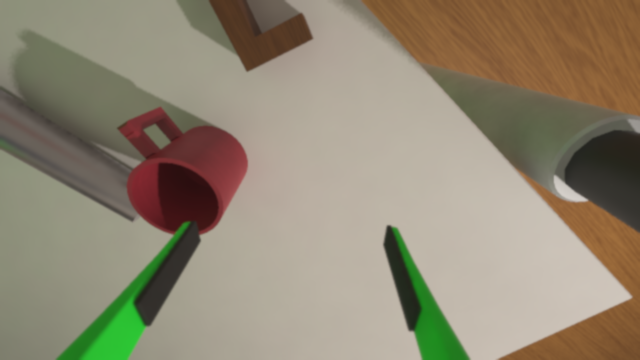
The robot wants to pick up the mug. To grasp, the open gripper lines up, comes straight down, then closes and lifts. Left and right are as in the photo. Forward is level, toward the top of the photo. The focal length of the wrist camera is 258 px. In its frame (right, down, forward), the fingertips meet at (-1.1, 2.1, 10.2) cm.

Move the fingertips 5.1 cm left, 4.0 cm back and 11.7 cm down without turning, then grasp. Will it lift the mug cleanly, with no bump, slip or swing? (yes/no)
yes

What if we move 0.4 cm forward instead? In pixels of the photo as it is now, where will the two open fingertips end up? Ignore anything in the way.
(196, 222) and (385, 226)

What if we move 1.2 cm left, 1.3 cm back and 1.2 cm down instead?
(191, 234) and (350, 237)
